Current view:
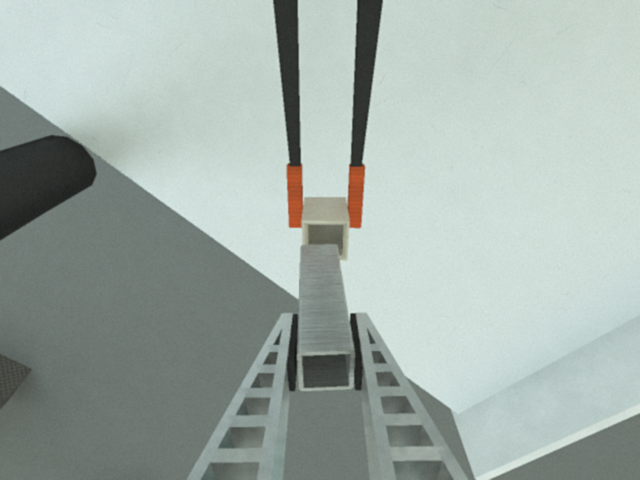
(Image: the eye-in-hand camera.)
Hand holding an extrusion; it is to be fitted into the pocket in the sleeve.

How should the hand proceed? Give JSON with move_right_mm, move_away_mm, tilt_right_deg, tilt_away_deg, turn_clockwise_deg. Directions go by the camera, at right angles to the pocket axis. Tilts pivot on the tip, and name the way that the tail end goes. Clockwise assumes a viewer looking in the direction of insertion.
{"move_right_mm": 3.5, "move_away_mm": -5.0, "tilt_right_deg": -2, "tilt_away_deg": 0, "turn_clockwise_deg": 1}
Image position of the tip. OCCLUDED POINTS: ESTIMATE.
[319, 260]
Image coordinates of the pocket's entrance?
[325, 241]
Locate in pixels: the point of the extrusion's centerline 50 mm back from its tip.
[323, 324]
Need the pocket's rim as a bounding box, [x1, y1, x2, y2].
[307, 225, 343, 256]
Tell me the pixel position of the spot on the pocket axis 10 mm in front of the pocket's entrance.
[325, 250]
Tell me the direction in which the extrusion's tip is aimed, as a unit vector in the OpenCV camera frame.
[-0.04, -0.48, 0.88]
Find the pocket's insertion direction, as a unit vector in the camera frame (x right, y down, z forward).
[0.00, -0.49, 0.87]
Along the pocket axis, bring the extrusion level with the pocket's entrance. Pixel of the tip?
[319, 249]
